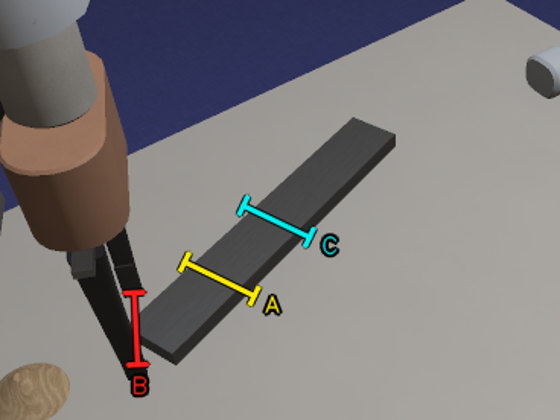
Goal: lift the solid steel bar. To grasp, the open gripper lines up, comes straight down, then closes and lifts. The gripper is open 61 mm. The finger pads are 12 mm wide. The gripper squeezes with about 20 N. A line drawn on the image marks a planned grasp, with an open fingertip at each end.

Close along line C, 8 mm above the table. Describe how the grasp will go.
It's held firmly, and lifts cleanly.
